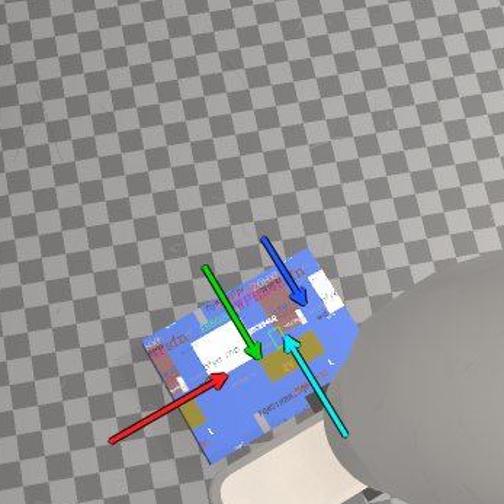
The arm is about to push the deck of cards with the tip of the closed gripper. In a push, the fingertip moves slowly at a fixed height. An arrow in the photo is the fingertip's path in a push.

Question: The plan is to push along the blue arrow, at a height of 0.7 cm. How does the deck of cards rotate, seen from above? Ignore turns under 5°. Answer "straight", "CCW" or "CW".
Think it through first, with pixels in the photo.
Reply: The push goes from (263, 239) to (303, 302).
In the photo, it goes mostly down.
The center of mass is at (259, 355).
The push's line passes right of the center of mass.
Pushing down, right of the center of mass, turns it clockwise.
Answer: CW
